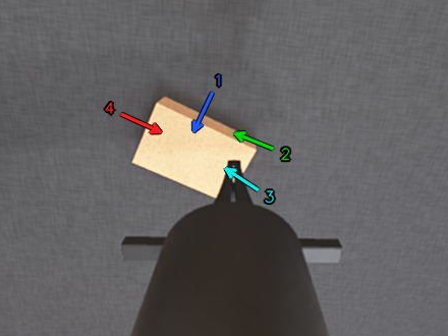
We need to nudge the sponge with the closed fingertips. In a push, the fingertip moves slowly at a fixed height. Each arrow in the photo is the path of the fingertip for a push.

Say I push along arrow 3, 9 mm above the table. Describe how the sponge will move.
It slides along with almost no turn.
